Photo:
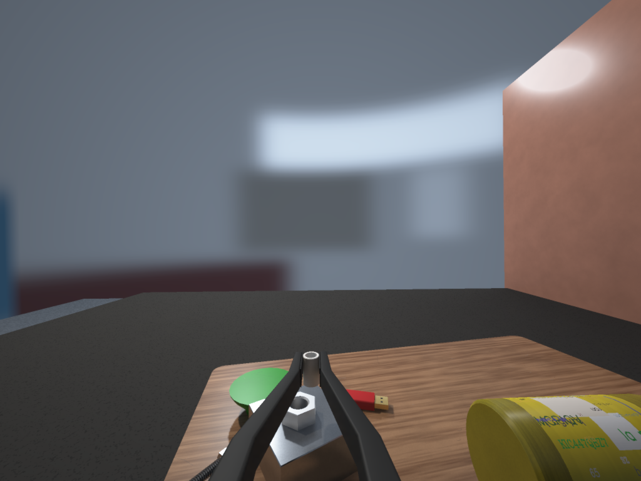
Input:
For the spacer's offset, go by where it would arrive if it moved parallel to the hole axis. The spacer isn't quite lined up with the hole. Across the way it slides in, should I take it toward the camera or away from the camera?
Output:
away
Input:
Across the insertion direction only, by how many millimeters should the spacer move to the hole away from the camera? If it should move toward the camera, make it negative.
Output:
+2.7 mm
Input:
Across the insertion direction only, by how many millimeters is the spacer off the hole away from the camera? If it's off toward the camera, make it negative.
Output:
-2.7 mm
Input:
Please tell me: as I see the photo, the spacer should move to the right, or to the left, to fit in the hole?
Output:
To the left
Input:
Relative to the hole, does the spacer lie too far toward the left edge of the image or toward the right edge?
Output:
It lies too far toward the right edge.
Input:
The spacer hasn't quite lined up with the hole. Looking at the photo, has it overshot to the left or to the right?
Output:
It has overshot to the right.
